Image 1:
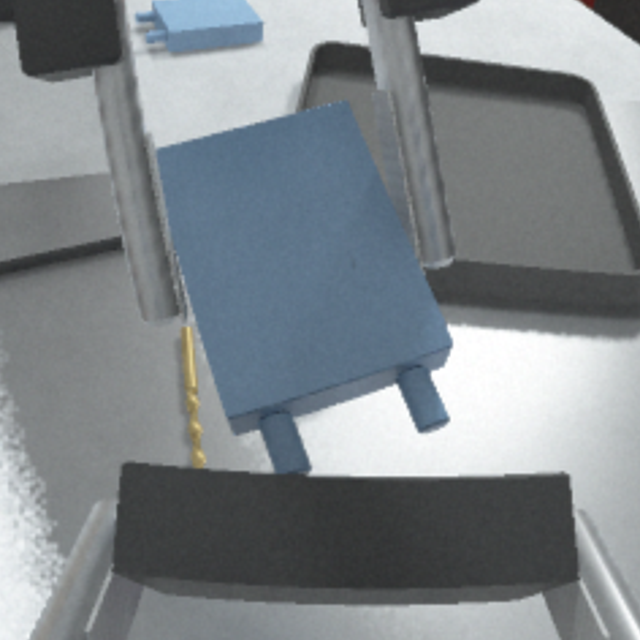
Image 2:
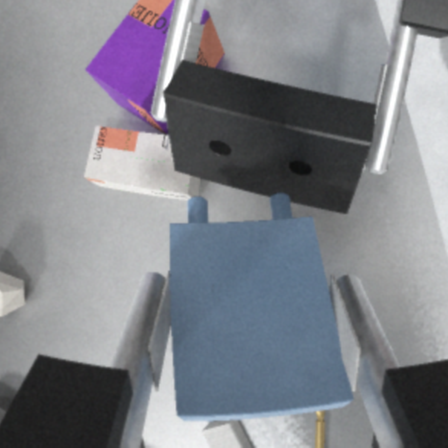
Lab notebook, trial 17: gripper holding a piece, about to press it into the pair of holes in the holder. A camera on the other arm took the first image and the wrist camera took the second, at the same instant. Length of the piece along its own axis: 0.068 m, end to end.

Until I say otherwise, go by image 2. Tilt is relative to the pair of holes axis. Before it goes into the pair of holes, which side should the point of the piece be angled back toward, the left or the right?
It should be angled back toward the right.
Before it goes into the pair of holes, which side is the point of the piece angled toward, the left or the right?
It's angled toward the left.
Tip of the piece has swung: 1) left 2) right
1
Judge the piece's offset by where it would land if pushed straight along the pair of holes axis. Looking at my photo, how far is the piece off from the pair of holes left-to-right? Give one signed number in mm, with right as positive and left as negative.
-2.0 mm
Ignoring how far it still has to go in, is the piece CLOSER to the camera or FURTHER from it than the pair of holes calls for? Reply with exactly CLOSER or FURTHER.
FURTHER
